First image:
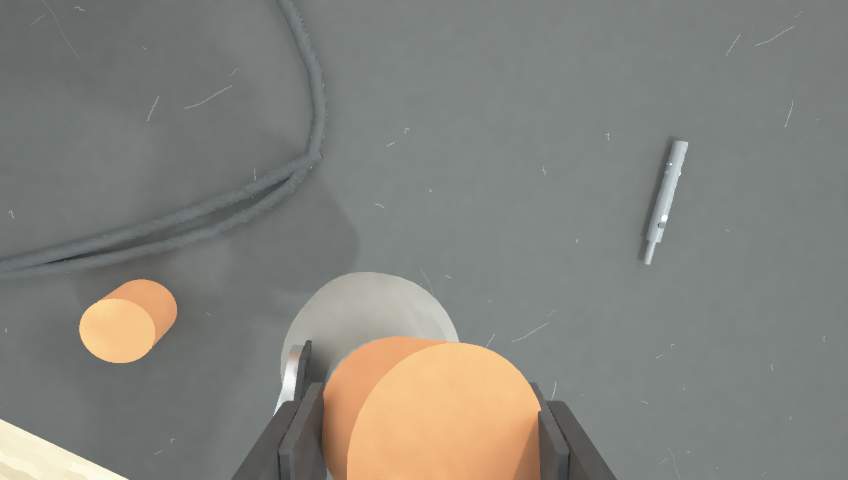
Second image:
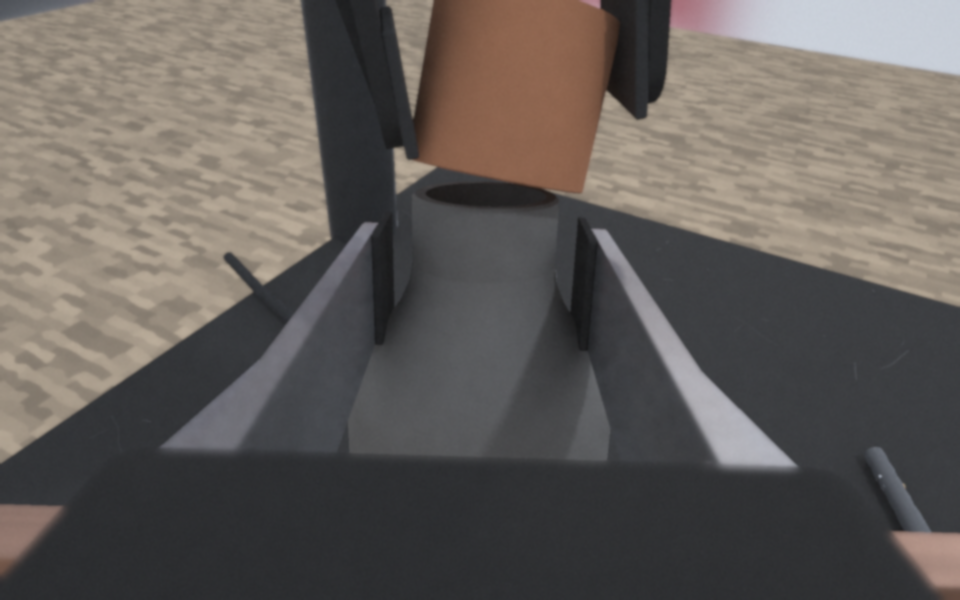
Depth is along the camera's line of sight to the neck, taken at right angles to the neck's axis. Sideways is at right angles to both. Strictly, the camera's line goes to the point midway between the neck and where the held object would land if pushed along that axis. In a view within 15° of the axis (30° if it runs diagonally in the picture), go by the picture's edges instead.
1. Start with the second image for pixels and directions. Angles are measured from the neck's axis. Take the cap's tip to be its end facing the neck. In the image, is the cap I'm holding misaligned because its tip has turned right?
No

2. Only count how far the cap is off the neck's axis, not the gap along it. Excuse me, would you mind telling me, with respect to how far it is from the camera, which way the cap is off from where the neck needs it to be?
Too near the camera

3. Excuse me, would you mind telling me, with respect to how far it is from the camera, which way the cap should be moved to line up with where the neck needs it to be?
Farther from the camera

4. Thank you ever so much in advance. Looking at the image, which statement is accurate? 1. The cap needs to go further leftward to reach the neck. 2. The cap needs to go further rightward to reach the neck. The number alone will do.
1

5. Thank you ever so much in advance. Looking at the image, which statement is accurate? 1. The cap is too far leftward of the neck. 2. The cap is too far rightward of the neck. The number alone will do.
2

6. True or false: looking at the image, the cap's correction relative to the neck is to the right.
False

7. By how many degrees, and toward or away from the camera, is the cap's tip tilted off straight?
7.2 degrees, toward the camera.
